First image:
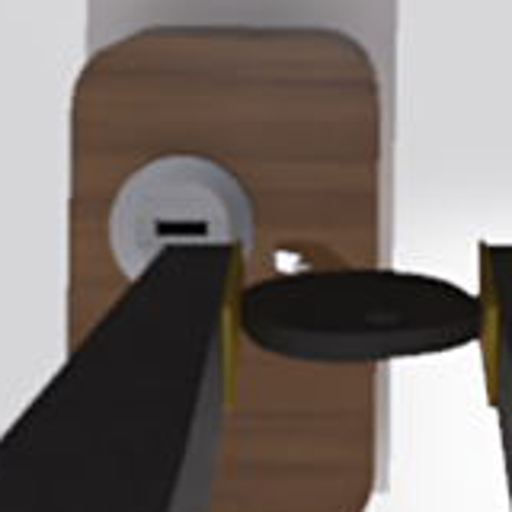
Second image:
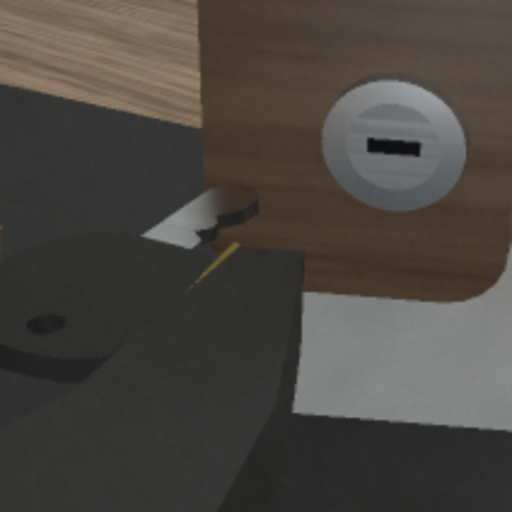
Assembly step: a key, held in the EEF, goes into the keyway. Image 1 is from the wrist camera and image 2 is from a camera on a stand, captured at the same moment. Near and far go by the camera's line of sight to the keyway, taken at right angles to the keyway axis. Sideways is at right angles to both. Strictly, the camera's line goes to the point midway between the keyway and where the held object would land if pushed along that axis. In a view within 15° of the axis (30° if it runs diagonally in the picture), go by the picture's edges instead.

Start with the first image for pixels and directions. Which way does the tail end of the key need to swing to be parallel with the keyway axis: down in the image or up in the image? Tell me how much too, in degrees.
up, 2 deg

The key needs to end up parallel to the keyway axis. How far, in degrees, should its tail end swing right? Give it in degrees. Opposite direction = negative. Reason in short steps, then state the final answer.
Tip at (292, 247)
30 mm back along its center line: (358, 310)
If it were straight, that would be at (279, 305)
The difference has a component of 78.3 px right
At about 9.12 px/mm, that's 78.3 / 9.12 = 8.6 mm
Its tail end leans asin(8.6 / 30) = 17° that way, so its tip points left
Final answer: -17

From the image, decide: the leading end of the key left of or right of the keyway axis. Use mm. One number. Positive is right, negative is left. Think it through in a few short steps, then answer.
Tip at (292, 247), keyway at (181, 228)
Gap along the axis ≈ 14.9 mm
Pushed straight in, it lands at (297, 225)
Its miss has a component of 115.7 px right
Scale that way ≈ 7.25 px/mm
Offset = 115.7 / 7.25 = 16.0 mm
Final answer: 16.0
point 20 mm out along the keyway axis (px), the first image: (162, 259)
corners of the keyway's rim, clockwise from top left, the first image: (154, 219), (208, 220), (208, 236), (154, 236)
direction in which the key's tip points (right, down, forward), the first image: [-0.32, -0.02, 0.95]
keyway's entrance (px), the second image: (393, 147)
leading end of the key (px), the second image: (247, 191)
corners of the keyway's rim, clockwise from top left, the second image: (366, 137), (421, 141), (420, 156), (366, 152)
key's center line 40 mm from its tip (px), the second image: (37, 343)
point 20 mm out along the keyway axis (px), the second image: (363, 216)
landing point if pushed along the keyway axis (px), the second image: (277, 141)

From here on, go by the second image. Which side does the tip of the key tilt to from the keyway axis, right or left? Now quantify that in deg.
right, 16 deg
